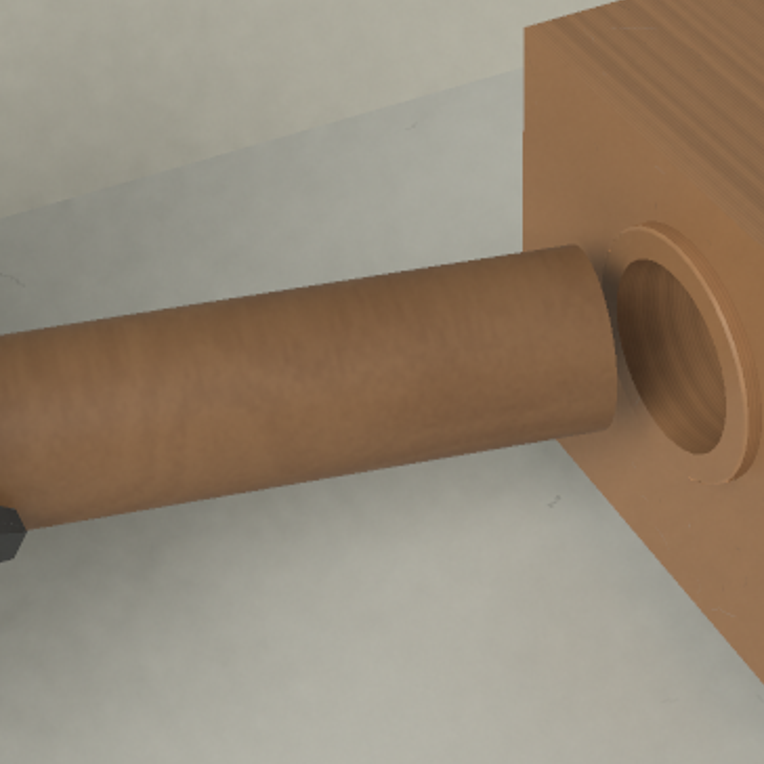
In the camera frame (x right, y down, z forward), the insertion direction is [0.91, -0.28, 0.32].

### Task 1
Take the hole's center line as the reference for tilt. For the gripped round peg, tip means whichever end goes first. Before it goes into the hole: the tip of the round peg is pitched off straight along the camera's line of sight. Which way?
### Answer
Toward the lens

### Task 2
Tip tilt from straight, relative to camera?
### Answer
8° toward the camera.

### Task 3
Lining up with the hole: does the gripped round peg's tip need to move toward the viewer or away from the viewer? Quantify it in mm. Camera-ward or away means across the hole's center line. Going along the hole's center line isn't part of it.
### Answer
toward, 6.0 mm

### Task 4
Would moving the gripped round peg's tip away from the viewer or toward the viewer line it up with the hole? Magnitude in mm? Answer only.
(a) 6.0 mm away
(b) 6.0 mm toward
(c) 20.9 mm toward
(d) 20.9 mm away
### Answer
b

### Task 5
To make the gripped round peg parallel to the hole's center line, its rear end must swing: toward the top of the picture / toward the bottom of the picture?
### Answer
down

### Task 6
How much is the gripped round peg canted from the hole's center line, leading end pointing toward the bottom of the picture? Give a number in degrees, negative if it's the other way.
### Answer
9

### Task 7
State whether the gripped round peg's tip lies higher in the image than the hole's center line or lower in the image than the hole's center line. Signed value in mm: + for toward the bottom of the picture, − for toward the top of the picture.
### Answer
-5.5

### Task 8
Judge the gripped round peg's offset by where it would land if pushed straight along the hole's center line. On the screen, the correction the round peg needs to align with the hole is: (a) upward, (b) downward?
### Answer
(b) downward
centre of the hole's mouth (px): (669, 356)
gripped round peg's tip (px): (586, 337)
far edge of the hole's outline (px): (628, 369)
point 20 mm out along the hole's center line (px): (524, 407)
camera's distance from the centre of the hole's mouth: 27.6 cm
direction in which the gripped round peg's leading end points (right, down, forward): [0.97, -0.15, 0.17]
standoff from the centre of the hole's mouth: 6.8 mm
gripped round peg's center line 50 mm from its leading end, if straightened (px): (212, 464)
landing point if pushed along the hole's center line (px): (634, 321)
